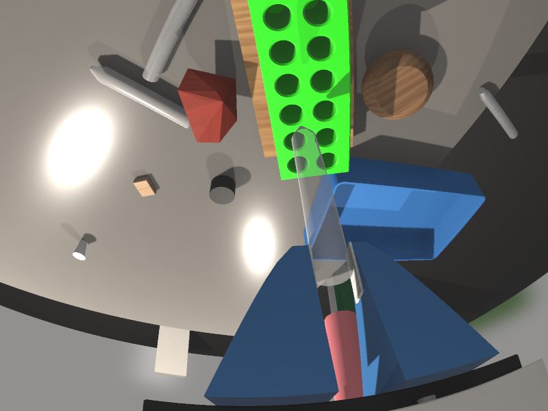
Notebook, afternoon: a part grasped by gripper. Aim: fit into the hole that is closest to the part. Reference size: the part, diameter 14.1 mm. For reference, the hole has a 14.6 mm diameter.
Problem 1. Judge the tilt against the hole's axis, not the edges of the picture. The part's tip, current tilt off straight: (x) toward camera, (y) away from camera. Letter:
y
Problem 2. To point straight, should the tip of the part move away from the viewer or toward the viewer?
toward
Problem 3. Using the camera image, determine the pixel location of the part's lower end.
(301, 128)
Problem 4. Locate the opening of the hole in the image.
(292, 114)
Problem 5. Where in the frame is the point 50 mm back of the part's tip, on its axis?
(313, 181)
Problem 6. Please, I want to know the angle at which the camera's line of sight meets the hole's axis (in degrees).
32°
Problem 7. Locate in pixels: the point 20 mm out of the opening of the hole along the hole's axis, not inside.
(295, 132)
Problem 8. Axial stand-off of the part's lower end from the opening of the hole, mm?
16.8 mm
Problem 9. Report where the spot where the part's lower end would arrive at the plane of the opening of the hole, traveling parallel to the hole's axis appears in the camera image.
(298, 114)
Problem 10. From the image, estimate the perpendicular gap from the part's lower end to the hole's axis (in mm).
4.1 mm
